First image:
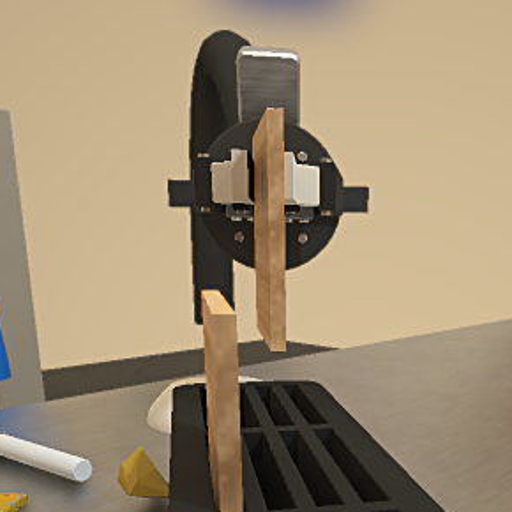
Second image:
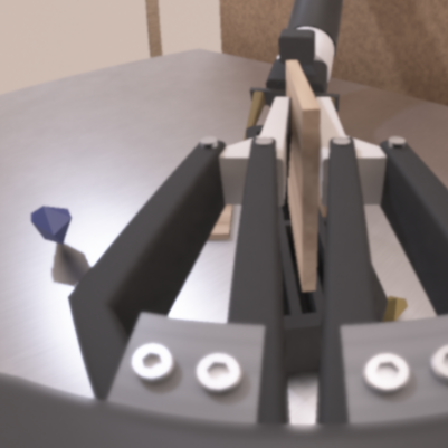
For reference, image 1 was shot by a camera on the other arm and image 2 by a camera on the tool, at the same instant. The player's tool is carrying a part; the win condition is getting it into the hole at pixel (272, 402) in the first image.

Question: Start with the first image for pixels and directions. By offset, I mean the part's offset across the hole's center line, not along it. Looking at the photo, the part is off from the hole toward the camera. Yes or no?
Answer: No
